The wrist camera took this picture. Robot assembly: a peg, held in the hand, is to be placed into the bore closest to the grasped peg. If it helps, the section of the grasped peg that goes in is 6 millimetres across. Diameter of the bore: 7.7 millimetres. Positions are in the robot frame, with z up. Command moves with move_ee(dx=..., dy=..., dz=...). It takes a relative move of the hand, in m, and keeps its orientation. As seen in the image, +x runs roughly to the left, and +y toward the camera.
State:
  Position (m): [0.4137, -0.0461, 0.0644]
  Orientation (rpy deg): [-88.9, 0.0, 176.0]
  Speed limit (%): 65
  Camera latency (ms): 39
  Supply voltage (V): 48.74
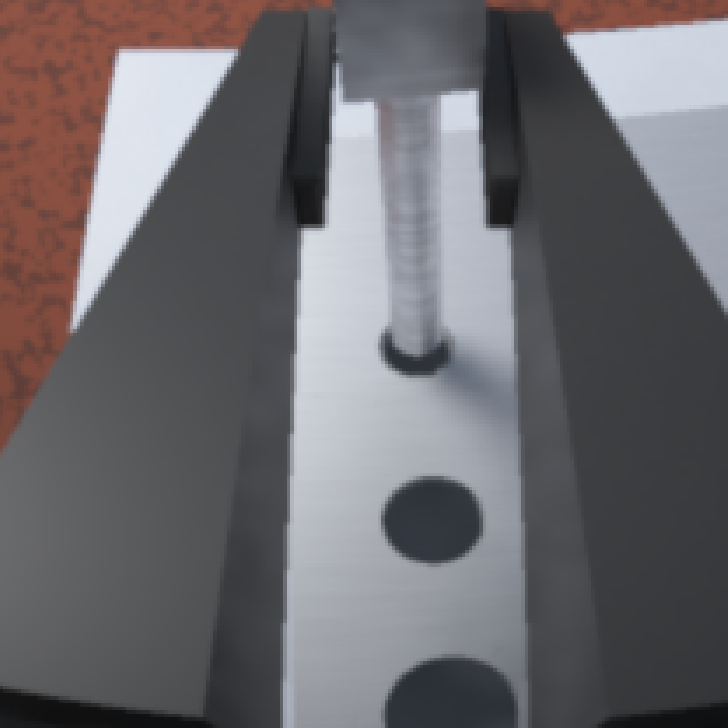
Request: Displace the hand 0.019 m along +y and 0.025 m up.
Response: move_ee(dx=0.0000, dy=0.0190, dz=0.0250)
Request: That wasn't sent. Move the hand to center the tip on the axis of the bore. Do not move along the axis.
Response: move_ee(dx=0.0001, dy=0.0007, dz=0.0000)
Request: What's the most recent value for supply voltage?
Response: 48.74 V
